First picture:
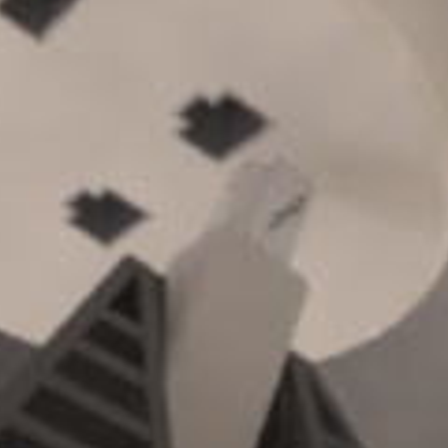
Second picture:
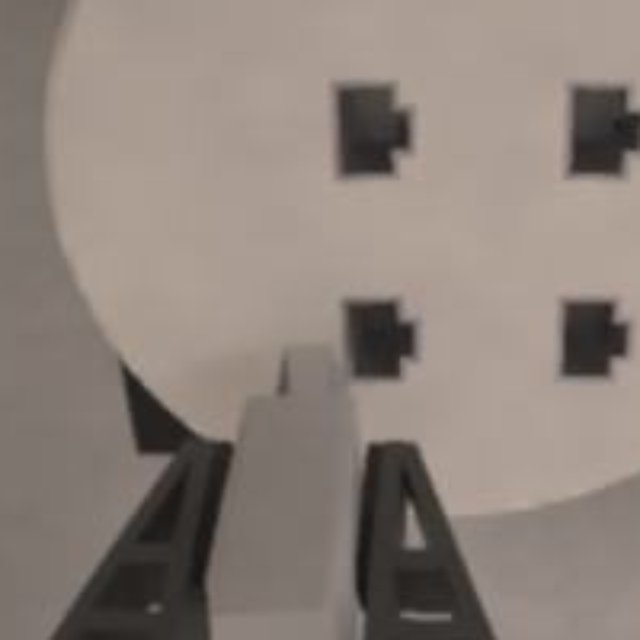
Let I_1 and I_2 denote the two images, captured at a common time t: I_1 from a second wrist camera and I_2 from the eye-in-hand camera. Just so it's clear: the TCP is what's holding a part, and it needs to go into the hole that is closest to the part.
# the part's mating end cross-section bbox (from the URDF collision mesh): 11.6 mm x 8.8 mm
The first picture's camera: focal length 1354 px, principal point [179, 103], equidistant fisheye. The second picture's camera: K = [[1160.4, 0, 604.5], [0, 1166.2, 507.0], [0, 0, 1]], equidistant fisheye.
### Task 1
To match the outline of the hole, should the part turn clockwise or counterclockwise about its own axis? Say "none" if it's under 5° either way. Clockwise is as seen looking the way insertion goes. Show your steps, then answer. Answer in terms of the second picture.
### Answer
Across its tip, its midline runs from [282, 381] to [344, 378]
Matched to the hole, that would run from [281, 381] to [344, 379]
So it's rolled about 1° counterclockwise
Answer: none
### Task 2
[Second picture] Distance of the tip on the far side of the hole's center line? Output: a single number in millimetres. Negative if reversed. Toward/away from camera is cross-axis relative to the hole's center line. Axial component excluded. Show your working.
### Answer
The second picture: tip at [312, 380], hole at [374, 340]
The first picture: tip at [273, 186], hole at [223, 128]
Let g be the gap along the axis, d the offset away from the second picture's camera, and s the offset to the right in the second picture
s ≈ -7.4 mm
In the second picture it looks 6.8 mm out along the axis: 0.47 g + 0.88 d + 0.04 s = 6.8
In the first picture it looks 5.0 mm out along the axis: 0.76 g - 0.52 d - 0.39 s = 5.0
Solving: g = 6.1 mm, d = 4.8 mm
Answer: 4.8
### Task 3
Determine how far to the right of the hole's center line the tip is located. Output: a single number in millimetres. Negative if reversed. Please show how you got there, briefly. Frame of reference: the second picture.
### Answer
Tip at [312, 380], hole at [374, 340]
Gap along the axis ≈ 6.0 mm
Pushed straight in, it lands at [318, 359]
Its miss has a component of 51.0 px left
Scale that way ≈ 6.94 px/mm
Offset = 51.0 / 6.94 = 7.3 mm
Answer: -7.3
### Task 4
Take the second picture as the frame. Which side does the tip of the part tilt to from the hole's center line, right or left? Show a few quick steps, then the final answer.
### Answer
Tip at [312, 380]
50 mm back along its center line: [281, 618]
If it were straight, that would be at [257, 620]
The difference has a component of 23.2 px right
At about 9.47 px/mm, that's 23.2 / 9.47 = 2.4 mm
Its back end leans asin(2.4 / 50) = 3° that way, so its tip points left
Answer: left
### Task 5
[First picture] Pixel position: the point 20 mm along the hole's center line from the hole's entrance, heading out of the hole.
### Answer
[182, 242]
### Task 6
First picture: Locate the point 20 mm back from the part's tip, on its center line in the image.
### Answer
[228, 302]
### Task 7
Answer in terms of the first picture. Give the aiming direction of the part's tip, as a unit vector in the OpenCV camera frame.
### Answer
[0.32, -0.68, 0.66]
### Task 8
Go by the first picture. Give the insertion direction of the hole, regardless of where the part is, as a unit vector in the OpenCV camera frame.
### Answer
[0.27, -0.70, 0.66]
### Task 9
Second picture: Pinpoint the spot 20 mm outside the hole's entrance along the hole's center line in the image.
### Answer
[361, 414]
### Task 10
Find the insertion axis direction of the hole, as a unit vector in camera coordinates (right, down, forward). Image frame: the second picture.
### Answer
[-0.09, -0.59, 0.80]
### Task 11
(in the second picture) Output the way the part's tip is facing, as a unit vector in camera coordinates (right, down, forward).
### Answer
[-0.14, -0.58, 0.80]
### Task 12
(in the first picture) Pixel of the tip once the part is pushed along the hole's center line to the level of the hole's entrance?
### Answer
[283, 153]
